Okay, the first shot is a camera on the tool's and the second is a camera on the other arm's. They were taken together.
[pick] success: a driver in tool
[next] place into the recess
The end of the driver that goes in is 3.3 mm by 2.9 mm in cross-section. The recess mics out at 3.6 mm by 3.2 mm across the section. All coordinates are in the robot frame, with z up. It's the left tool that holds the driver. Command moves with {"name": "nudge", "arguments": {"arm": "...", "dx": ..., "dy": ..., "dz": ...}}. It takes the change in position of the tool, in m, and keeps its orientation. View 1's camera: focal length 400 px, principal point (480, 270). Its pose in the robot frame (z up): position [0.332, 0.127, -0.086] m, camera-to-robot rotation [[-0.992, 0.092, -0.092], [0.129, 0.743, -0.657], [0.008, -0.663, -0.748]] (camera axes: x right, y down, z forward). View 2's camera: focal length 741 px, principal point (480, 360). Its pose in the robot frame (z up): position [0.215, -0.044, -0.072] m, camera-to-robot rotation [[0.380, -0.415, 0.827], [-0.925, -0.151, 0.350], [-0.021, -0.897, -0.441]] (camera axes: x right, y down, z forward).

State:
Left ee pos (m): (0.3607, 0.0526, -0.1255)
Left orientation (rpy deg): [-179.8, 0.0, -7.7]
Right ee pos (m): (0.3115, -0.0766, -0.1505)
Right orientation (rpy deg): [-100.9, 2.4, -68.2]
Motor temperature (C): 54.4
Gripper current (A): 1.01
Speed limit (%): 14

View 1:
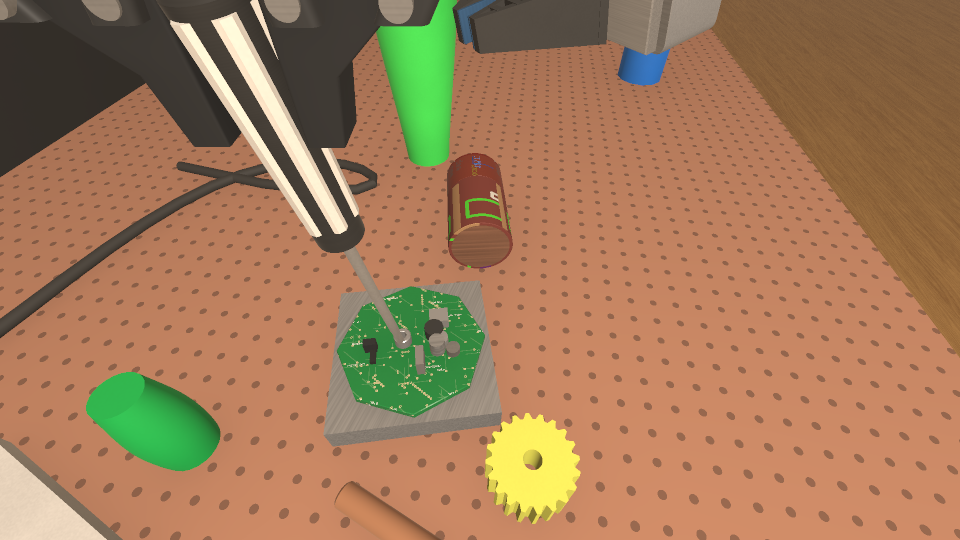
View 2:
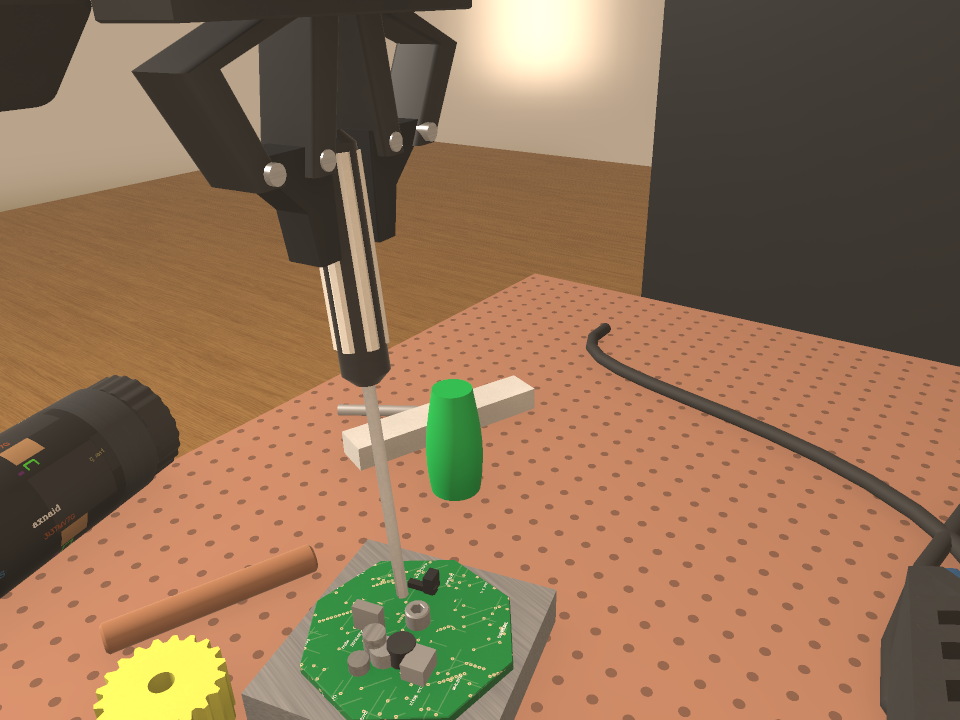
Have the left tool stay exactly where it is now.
{"name": "nudge", "arguments": {"arm": "left", "dx": 0.0000, "dy": 0.0000, "dz": 0.0000}}

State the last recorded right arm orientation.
[-100.9, 2.4, -68.2]

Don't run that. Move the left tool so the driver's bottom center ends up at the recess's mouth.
{"name": "nudge", "arguments": {"arm": "left", "dx": -0.0002, "dy": -0.0044, "dz": -0.0030}}
